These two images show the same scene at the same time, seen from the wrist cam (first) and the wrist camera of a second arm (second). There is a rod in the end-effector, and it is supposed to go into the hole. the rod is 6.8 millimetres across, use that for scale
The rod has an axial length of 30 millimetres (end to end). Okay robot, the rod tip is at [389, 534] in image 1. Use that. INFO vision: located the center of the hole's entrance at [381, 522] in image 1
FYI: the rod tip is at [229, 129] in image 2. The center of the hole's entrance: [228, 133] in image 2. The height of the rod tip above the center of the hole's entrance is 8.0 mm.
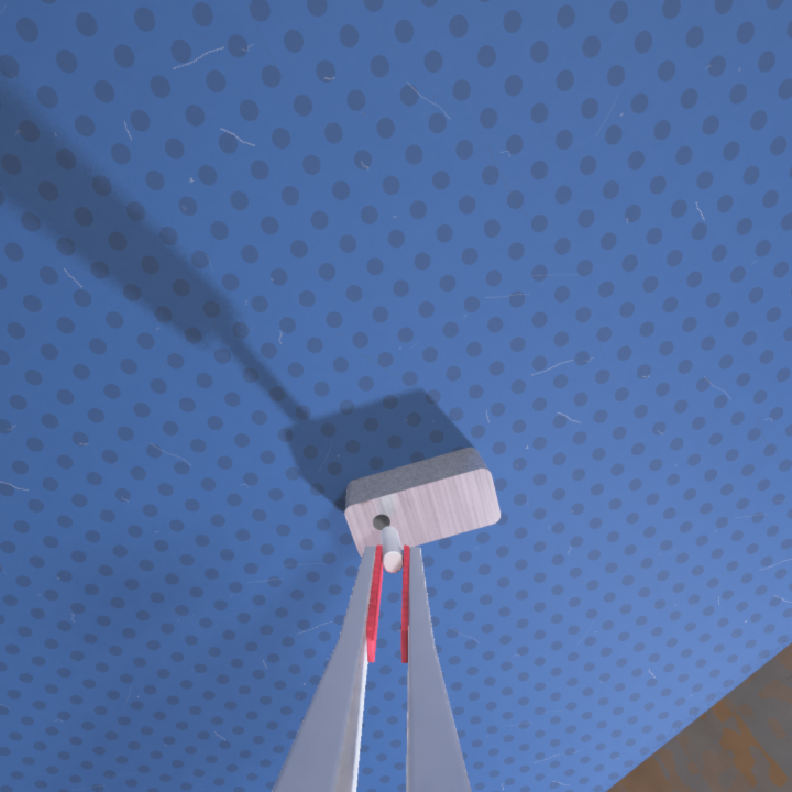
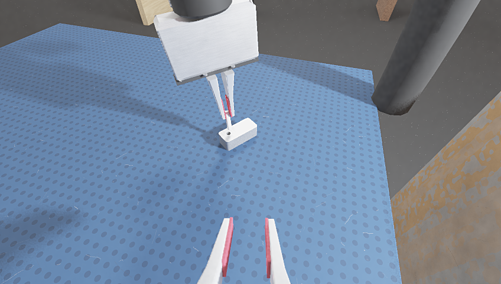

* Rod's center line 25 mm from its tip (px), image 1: [392, 557]
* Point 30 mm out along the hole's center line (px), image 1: [384, 574]
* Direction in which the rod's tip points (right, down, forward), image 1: [-0.06, 0.03, 1.00]
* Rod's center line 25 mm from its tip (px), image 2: [227, 114]
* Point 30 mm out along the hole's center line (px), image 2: [227, 118]
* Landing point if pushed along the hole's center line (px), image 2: [230, 133]
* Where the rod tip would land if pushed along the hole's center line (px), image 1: [388, 522]
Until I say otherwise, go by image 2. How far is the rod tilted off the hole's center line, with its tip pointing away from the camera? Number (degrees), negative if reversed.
-18.2
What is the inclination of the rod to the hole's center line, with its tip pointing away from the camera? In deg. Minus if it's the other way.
-18.2
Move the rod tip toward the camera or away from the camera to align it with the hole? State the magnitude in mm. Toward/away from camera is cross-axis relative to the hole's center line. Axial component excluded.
Toward, 0.5 mm
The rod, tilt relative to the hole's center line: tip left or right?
Right
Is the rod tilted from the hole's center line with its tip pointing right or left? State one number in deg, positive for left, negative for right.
-5.2
